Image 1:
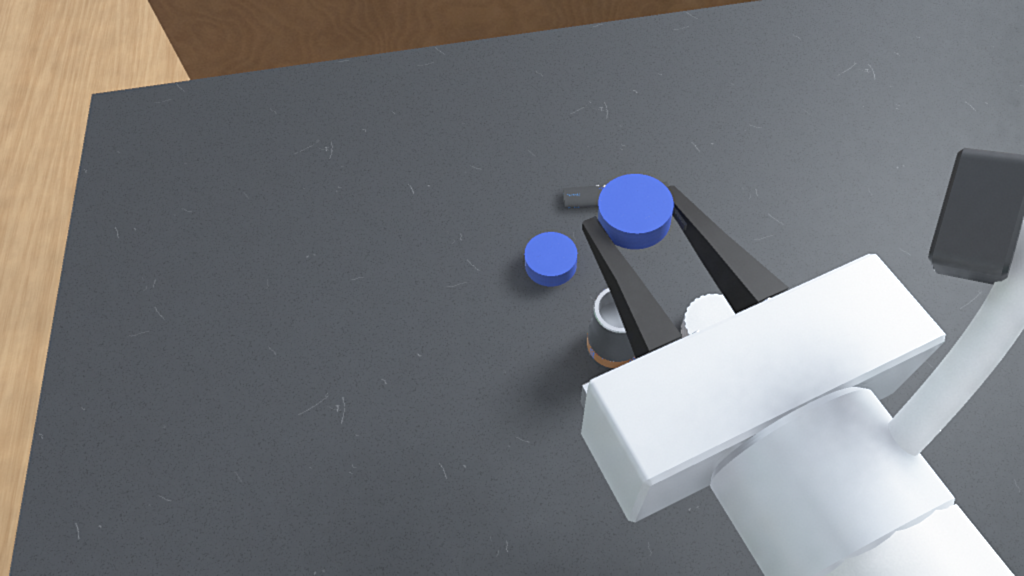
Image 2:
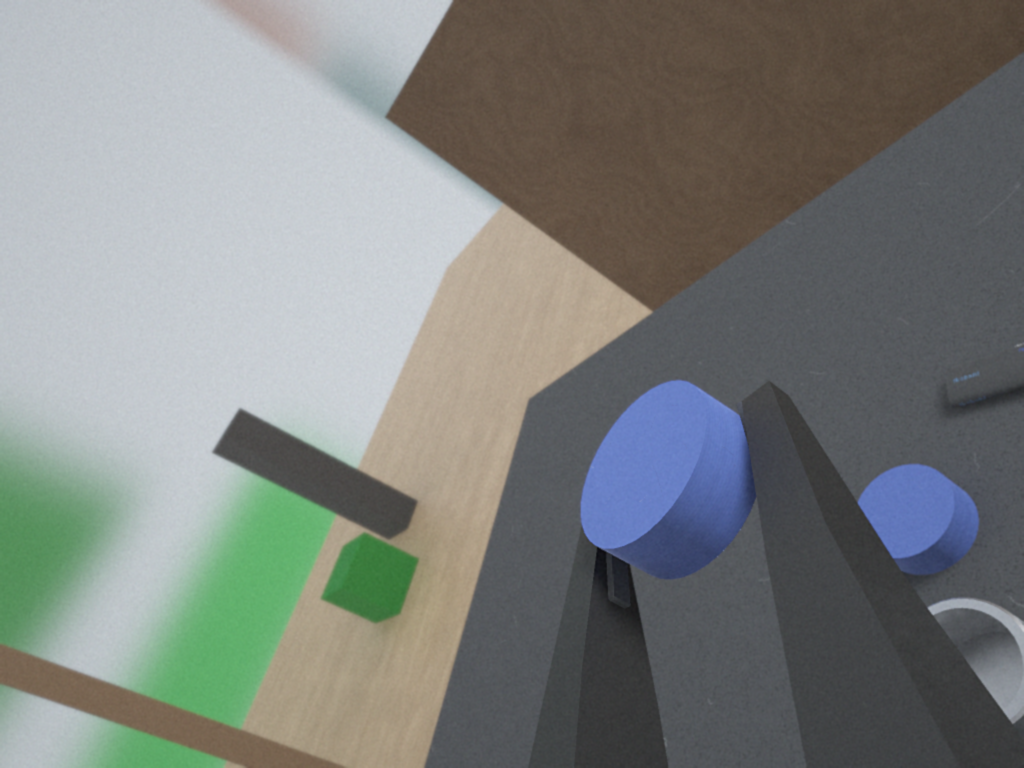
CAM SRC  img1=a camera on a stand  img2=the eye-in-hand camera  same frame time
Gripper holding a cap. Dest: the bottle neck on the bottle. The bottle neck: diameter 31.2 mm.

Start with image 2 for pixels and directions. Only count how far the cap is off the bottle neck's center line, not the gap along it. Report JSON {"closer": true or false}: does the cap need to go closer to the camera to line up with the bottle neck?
{"closer": true}
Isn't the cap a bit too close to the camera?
No
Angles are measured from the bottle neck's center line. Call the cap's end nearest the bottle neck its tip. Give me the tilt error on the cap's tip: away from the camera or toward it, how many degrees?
Toward the camera, 2°
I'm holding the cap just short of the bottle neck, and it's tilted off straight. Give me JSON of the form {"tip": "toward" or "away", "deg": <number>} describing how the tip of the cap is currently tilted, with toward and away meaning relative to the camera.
{"tip": "toward", "deg": 2}
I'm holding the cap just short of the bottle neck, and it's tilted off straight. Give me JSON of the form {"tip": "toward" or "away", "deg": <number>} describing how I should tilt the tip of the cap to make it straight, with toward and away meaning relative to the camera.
{"tip": "away", "deg": 2}
